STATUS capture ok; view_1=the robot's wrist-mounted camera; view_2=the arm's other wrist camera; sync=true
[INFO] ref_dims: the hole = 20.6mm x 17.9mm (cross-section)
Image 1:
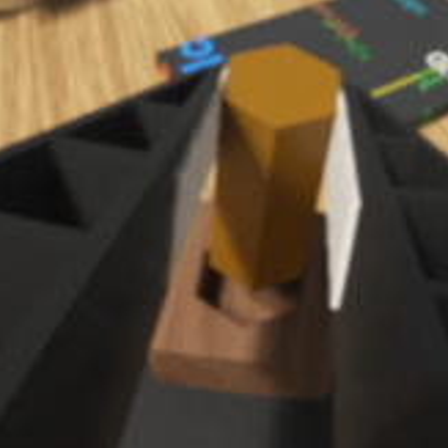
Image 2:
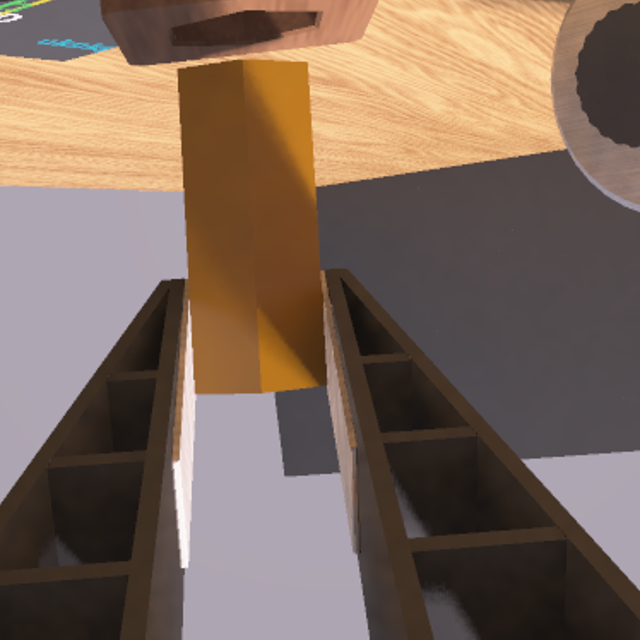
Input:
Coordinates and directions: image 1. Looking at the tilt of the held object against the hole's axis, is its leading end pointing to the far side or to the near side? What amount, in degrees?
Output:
0°
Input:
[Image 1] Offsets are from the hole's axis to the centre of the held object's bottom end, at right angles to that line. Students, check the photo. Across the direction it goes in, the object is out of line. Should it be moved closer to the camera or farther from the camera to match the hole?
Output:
Closer
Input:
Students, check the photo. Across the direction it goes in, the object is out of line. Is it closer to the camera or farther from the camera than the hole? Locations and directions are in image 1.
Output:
Farther
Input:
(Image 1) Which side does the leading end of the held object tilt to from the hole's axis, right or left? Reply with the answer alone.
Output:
Left
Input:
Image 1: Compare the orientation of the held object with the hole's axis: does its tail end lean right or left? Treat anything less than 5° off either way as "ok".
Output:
ok
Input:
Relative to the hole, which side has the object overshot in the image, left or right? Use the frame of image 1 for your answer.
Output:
Right
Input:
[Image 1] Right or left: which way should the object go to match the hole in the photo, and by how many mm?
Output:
Left, 1.2 mm
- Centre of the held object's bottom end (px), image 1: [258, 250]
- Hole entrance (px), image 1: [250, 277]
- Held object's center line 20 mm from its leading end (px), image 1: [268, 176]
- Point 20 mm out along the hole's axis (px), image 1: [252, 207]
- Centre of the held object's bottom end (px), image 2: [243, 71]
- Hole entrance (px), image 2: [245, 29]
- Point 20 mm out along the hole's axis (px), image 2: [265, 188]
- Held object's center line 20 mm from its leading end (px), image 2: [252, 229]
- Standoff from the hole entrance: 4.8 mm
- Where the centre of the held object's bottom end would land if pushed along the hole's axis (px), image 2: [238, 34]
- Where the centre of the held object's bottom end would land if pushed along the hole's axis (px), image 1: [257, 265]
